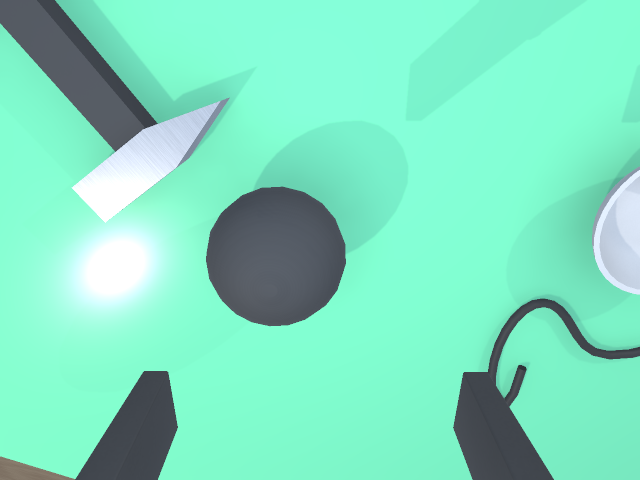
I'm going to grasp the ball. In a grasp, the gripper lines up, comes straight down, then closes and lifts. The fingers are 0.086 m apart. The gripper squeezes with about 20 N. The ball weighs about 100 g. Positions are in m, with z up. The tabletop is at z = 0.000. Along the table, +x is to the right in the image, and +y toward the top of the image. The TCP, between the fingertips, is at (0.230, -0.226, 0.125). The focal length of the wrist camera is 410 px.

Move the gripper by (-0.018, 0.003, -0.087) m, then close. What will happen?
It's held firmly, and lifts cleanly.

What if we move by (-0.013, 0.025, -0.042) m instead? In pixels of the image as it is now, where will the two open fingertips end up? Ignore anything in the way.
(164, 265) and (395, 266)
